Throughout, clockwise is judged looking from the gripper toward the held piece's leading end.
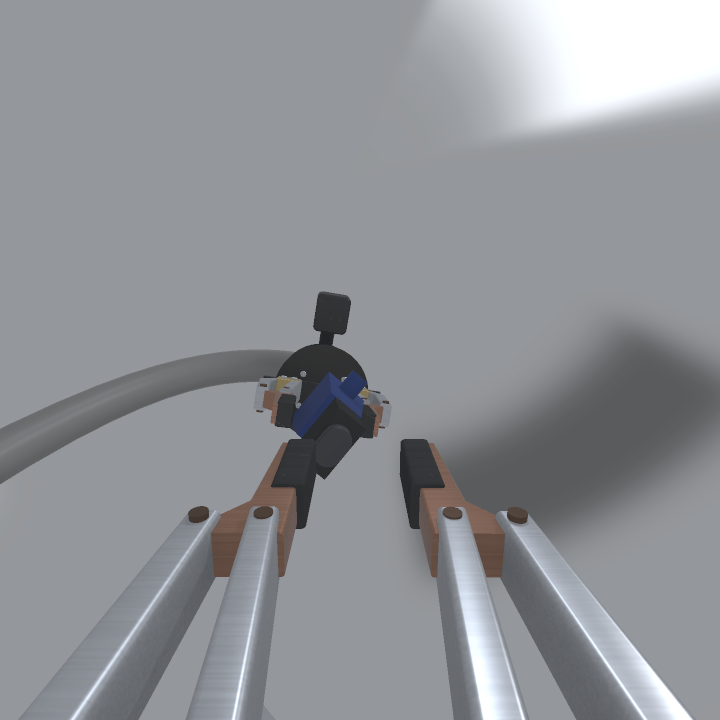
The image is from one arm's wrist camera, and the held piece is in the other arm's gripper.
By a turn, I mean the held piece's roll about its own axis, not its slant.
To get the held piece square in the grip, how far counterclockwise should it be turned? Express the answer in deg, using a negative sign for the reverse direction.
-31.4
